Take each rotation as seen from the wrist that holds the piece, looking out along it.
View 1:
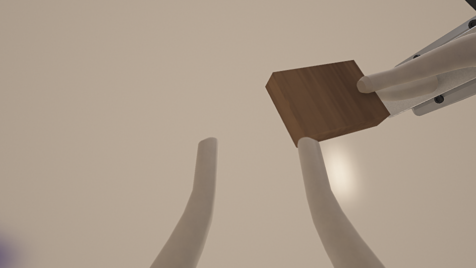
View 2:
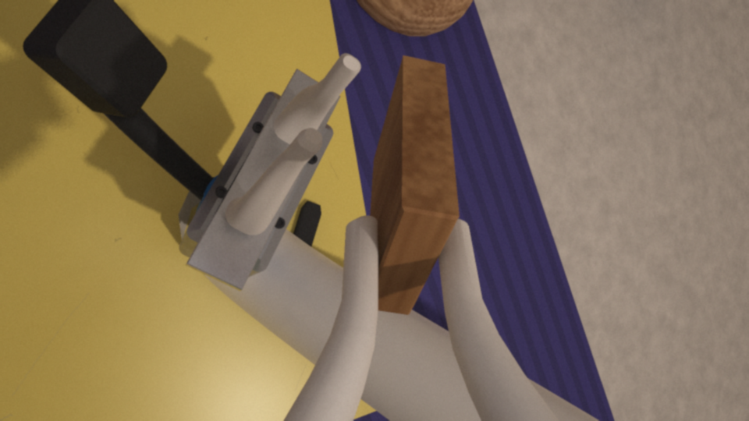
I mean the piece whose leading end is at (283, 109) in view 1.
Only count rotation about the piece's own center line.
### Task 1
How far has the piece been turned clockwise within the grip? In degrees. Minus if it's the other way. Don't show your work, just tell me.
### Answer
12
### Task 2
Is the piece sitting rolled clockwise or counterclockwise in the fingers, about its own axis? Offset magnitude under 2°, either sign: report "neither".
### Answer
Clockwise
